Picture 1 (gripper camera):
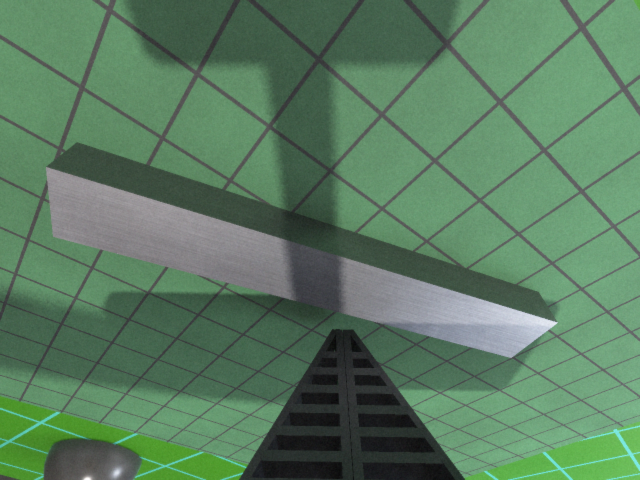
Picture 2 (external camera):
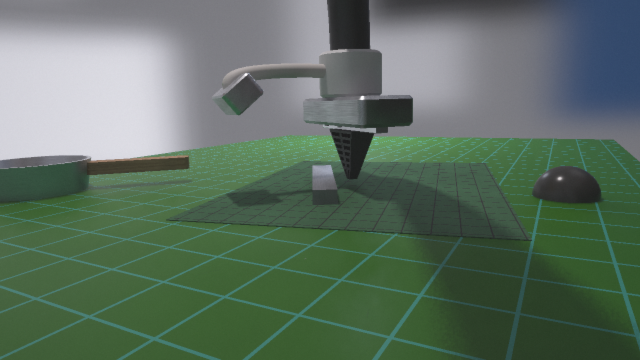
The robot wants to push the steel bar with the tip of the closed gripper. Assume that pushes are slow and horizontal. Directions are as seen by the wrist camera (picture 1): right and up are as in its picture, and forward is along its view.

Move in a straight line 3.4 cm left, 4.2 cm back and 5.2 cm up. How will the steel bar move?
It slides, and turns clockwise by about 15° (seen from above).
